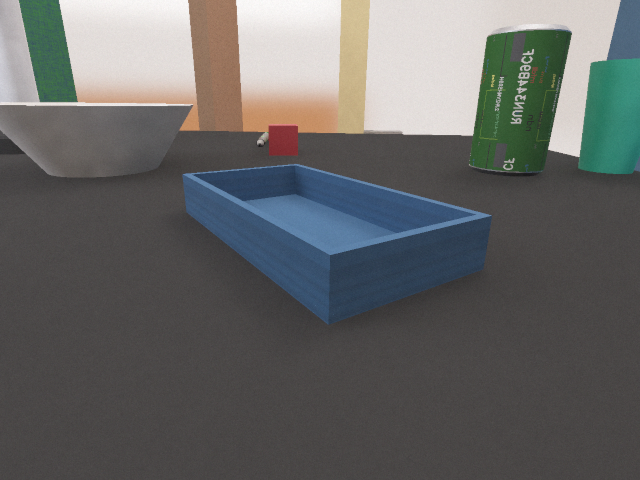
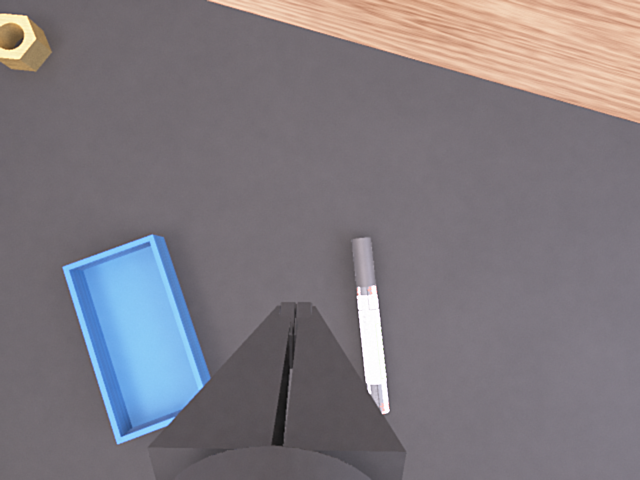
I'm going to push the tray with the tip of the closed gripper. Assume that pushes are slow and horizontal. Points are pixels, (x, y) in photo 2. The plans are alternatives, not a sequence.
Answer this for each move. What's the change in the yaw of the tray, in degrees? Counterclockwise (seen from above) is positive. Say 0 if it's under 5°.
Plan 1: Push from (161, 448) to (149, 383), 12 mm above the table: 0
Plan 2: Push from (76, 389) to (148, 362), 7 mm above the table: 27
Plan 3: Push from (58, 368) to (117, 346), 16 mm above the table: 0
